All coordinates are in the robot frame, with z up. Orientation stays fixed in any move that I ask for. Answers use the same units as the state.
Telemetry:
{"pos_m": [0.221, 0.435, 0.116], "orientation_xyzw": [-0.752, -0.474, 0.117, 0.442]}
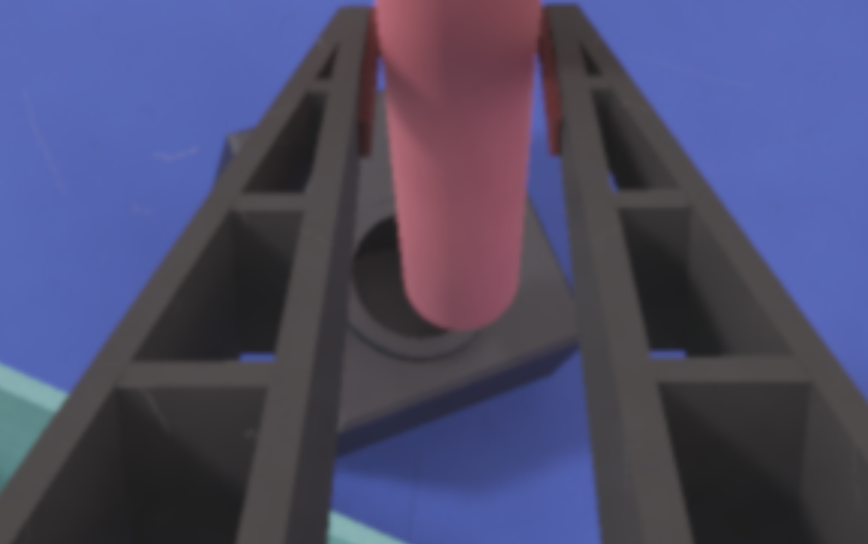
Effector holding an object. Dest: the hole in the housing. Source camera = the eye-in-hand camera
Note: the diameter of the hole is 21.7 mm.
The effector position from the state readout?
[0.221, 0.435, 0.116]
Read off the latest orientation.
[-0.752, -0.474, 0.117, 0.442]
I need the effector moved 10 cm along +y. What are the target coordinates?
[0.221, 0.535, 0.116]
